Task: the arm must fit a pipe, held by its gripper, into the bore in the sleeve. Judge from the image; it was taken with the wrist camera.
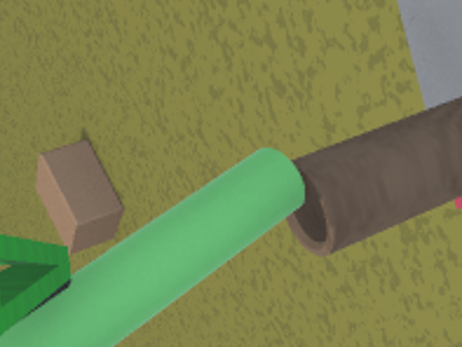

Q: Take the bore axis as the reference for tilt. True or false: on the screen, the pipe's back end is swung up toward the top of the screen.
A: False
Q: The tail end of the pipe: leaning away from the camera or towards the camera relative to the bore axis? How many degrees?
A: towards, 10 degrees
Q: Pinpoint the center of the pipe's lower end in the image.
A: [279, 178]
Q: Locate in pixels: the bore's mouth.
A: [303, 210]
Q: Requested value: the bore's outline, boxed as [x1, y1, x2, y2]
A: [284, 176, 323, 244]
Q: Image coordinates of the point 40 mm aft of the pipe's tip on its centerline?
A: [75, 323]
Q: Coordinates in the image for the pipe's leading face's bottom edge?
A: [297, 208]
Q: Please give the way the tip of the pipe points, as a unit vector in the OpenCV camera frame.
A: [0.61, -0.57, 0.55]
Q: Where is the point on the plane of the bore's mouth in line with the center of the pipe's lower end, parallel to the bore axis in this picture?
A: [287, 175]
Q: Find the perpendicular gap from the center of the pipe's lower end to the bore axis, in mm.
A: 6.0 mm
